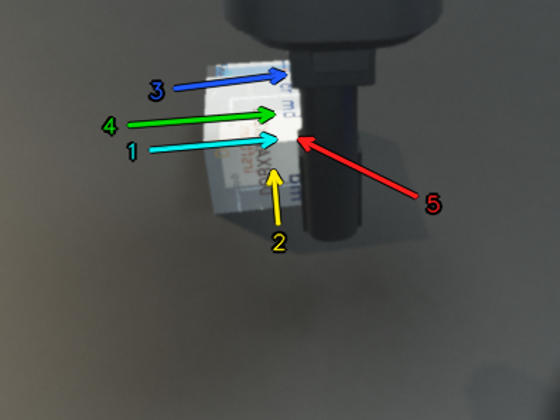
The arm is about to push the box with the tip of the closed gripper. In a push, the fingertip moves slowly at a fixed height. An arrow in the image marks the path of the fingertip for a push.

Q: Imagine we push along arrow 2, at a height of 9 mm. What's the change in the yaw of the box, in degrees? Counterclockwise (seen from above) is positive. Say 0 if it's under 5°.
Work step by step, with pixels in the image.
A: The push goes from (278, 223) to (273, 171).
In the image, it goes mostly up.
The center of mass is at (269, 131). Projected to the push's height, it's at (271, 147).
The push's line passes through the center of mass.
Pushing up, through the center of mass, slides it with almost no turn.
Answer: 0
